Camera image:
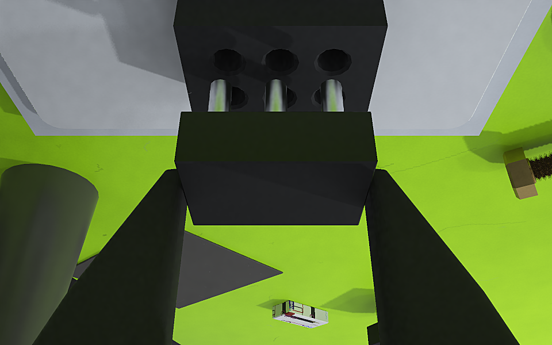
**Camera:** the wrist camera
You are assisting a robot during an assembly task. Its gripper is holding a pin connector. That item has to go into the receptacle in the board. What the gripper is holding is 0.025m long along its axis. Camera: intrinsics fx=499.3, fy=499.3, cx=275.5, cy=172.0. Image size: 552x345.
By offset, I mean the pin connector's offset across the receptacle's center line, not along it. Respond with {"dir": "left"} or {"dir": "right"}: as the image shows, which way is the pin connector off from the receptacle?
{"dir": "left"}

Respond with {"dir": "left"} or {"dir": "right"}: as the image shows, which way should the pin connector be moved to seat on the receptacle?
{"dir": "right"}

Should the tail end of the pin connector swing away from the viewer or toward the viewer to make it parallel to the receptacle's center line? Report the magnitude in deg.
0°

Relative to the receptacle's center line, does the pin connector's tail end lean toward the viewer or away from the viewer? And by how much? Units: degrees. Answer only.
0°
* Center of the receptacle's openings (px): (280, 81)
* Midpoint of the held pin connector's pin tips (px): (275, 105)
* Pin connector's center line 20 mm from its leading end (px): (275, 178)
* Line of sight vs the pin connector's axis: 49°
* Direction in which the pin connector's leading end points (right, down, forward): [0.00, -0.84, 0.55]
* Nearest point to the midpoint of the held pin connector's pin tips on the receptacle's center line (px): (280, 105)
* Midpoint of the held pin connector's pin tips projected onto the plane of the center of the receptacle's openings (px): (276, 81)
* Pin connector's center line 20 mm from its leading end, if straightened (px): (275, 178)
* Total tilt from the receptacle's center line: 0°
